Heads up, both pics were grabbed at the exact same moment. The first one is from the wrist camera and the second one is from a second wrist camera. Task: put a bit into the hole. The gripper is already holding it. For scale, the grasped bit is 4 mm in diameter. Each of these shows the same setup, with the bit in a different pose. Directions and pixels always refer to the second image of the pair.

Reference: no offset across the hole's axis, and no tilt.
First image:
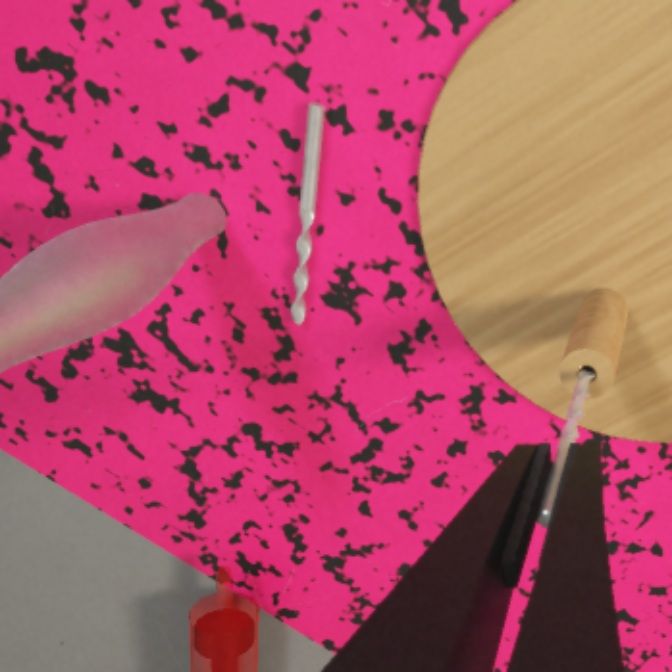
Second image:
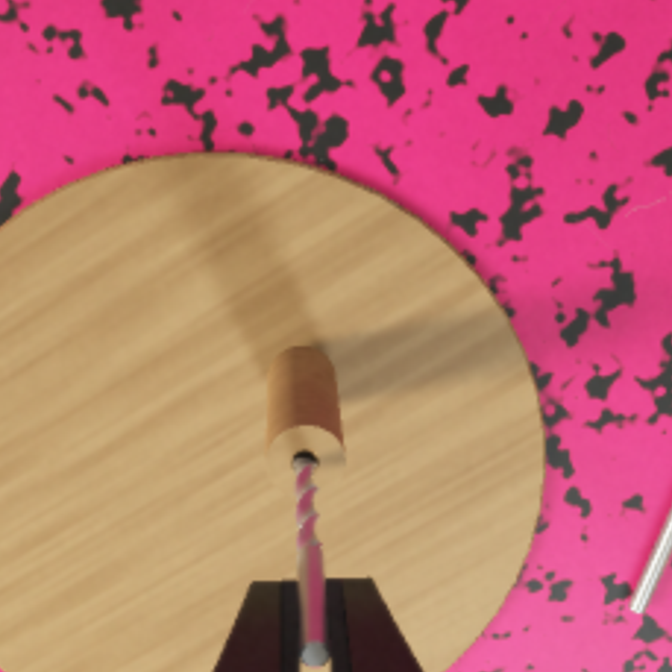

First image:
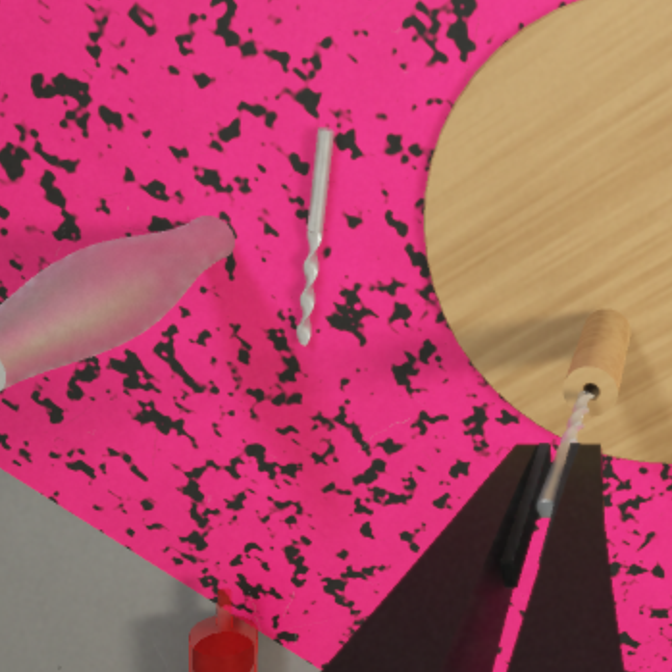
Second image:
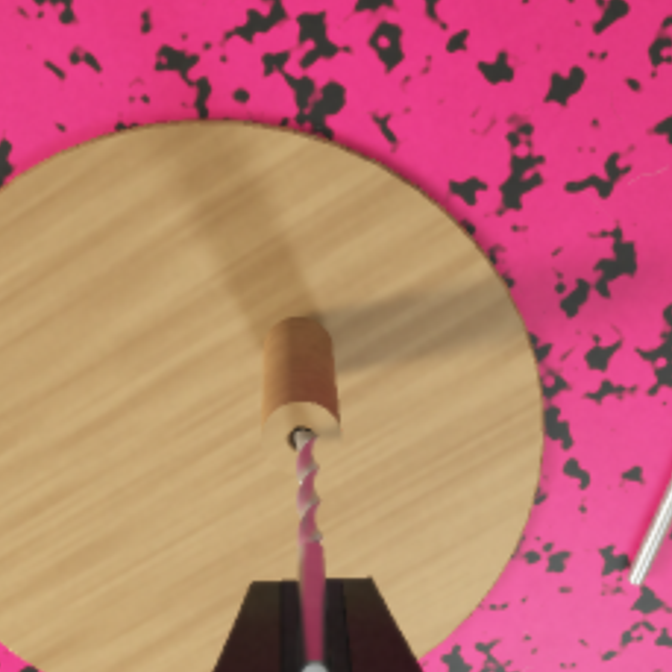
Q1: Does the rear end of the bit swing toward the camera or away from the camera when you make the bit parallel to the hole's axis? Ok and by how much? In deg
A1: toward, 5 degrees
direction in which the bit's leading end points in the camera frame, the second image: [-0.01, -0.54, 0.84]

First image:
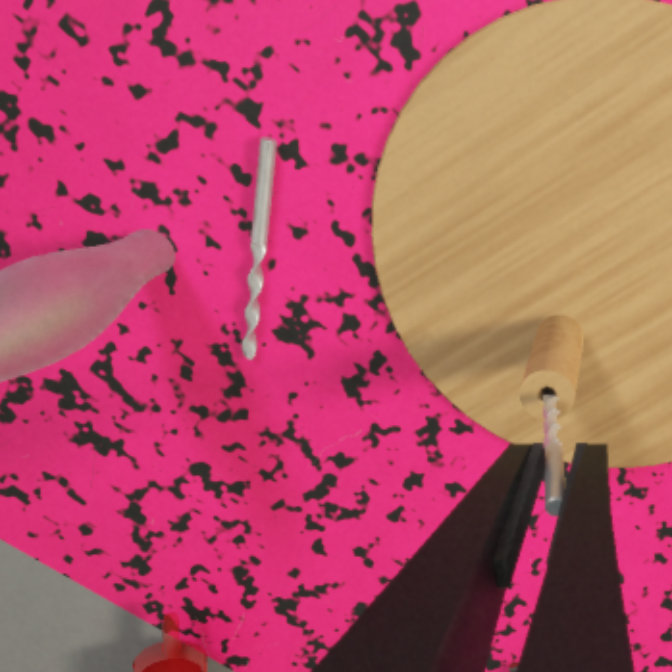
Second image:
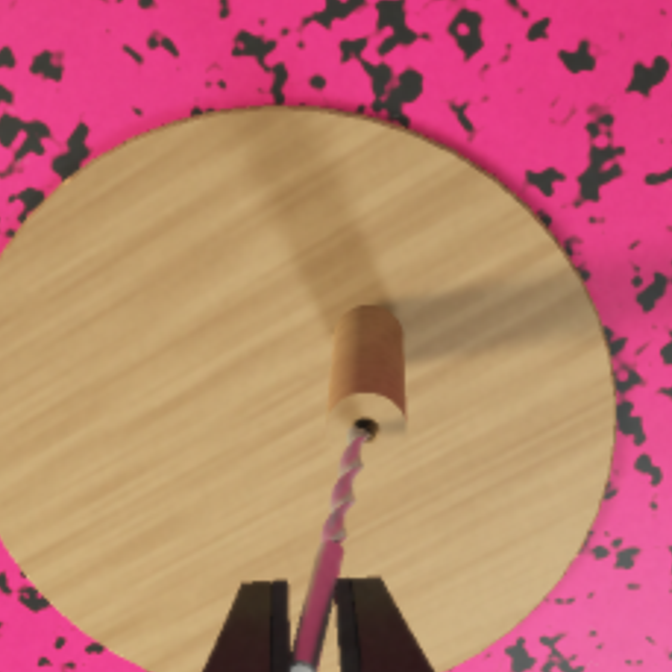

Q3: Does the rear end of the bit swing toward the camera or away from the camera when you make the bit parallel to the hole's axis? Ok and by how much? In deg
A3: toward, 5 degrees
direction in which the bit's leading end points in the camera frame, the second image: [0.16, -0.55, 0.82]

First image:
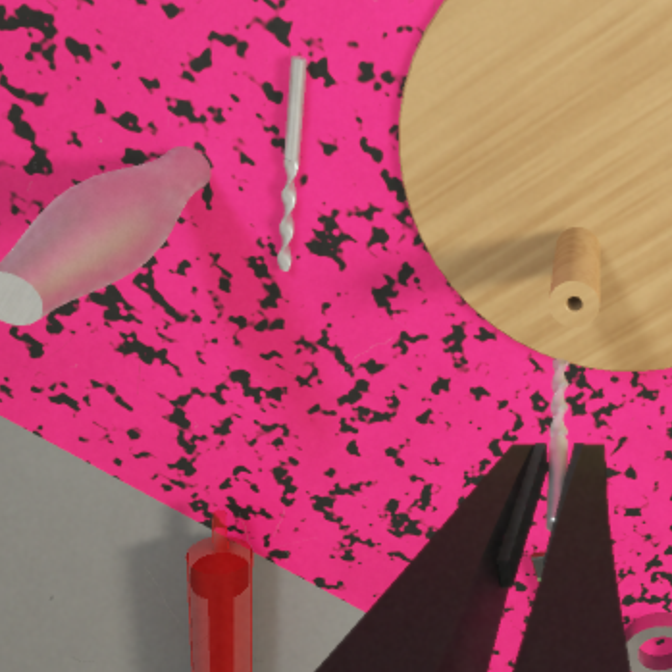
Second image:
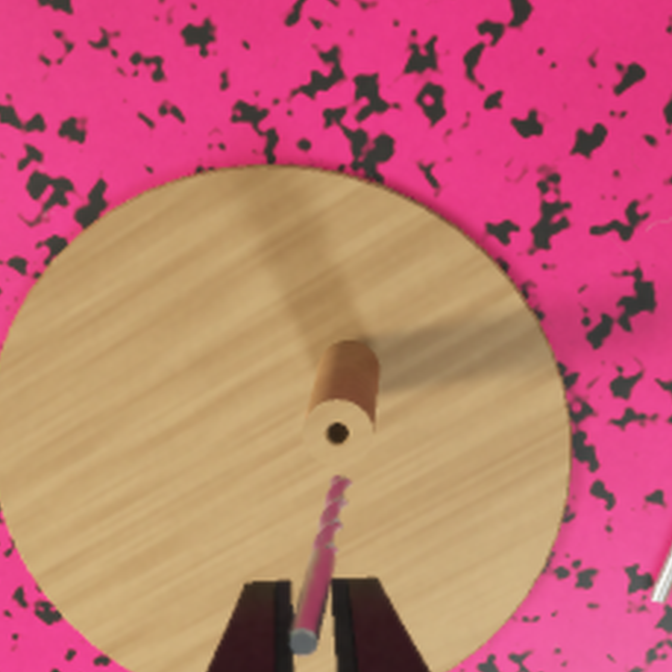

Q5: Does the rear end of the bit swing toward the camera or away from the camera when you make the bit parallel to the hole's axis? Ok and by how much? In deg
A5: away, 2 degrees
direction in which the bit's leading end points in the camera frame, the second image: [0.11, -0.35, 0.93]
